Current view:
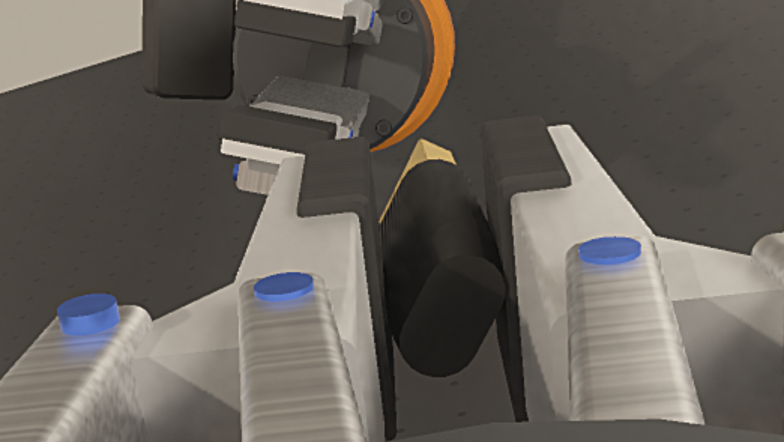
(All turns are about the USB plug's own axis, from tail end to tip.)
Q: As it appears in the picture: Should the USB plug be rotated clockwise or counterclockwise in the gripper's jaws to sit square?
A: counterclockwise
